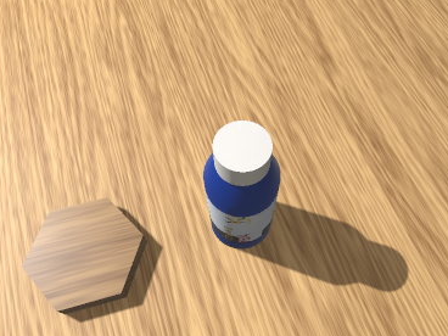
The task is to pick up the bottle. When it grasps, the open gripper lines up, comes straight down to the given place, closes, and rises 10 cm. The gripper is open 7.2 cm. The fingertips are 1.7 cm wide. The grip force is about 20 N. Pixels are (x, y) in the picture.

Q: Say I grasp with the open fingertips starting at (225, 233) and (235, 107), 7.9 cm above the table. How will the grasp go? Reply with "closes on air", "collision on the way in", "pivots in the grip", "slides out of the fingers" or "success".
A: success
